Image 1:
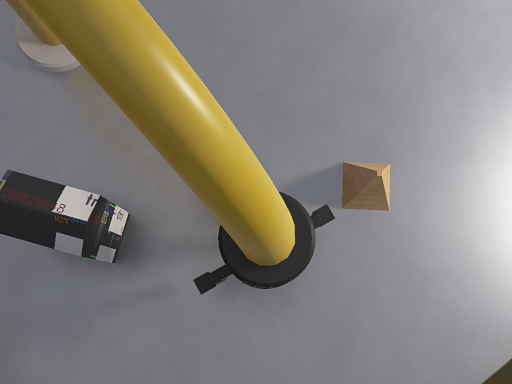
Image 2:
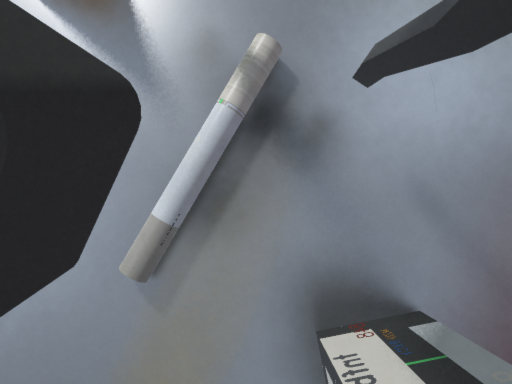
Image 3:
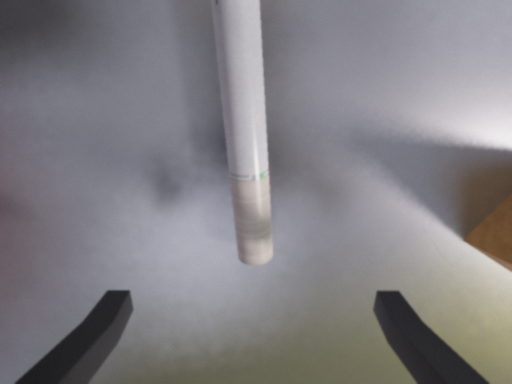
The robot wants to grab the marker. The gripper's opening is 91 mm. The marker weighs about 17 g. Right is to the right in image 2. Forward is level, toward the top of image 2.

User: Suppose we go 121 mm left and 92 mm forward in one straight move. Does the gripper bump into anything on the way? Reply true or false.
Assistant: true
